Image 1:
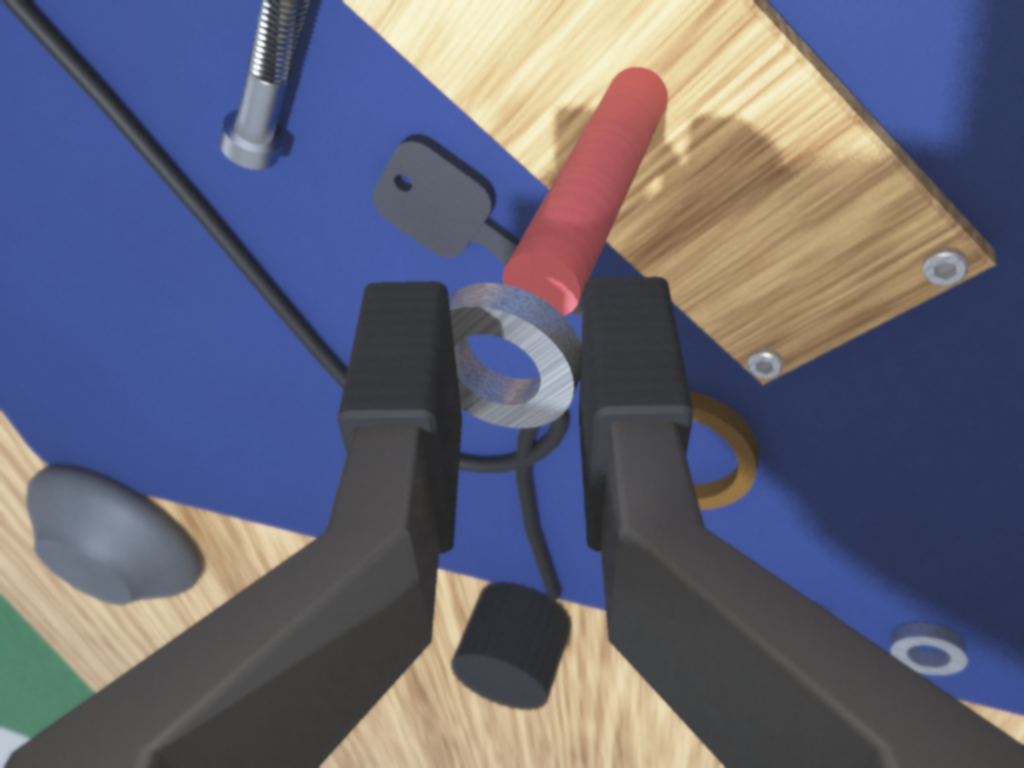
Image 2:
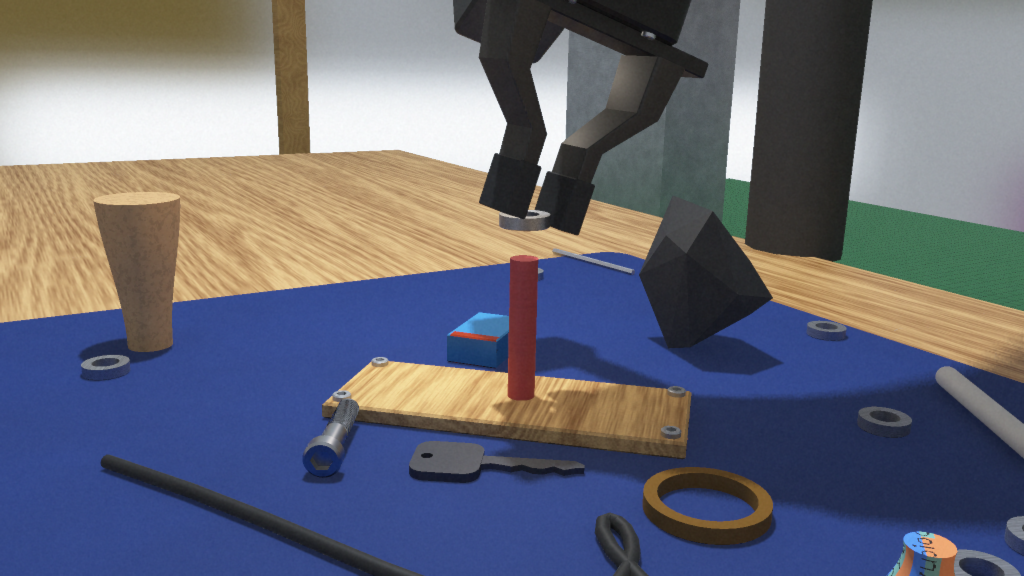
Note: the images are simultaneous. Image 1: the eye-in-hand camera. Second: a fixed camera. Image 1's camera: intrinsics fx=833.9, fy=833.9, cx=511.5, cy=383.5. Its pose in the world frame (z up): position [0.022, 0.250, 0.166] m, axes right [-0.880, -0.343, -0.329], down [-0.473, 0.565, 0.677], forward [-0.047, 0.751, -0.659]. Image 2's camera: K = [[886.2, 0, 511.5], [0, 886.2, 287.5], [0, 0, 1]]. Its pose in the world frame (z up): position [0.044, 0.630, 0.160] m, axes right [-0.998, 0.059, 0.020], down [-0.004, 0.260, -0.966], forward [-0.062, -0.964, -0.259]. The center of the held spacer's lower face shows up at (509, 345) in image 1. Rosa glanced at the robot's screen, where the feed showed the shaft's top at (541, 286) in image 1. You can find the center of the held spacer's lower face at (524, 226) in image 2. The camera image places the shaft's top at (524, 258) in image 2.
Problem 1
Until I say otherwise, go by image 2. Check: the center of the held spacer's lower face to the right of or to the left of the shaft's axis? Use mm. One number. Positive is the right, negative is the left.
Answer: 0

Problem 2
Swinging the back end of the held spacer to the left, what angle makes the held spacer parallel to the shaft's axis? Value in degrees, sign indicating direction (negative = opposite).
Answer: 0

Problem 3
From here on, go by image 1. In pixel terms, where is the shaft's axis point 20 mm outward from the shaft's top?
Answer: (485, 395)

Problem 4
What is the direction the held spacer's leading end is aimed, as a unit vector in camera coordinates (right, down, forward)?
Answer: [0.33, -0.67, 0.66]

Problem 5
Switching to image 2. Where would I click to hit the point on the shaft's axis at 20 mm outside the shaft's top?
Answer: (525, 203)

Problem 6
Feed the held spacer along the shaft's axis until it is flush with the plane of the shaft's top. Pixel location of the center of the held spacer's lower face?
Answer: (523, 258)

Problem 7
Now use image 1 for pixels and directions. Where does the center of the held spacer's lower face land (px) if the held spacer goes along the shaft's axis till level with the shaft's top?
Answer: (539, 285)
